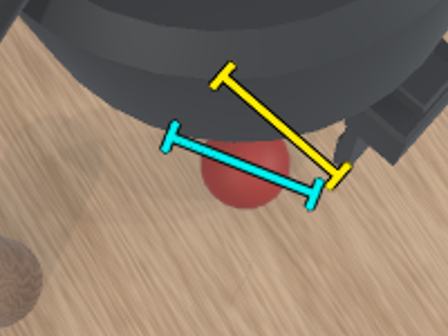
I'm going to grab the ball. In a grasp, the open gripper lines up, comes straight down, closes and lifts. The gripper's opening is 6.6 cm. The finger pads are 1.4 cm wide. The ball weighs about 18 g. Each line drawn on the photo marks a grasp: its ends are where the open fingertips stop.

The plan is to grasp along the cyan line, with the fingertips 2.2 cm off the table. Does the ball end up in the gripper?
Yes.
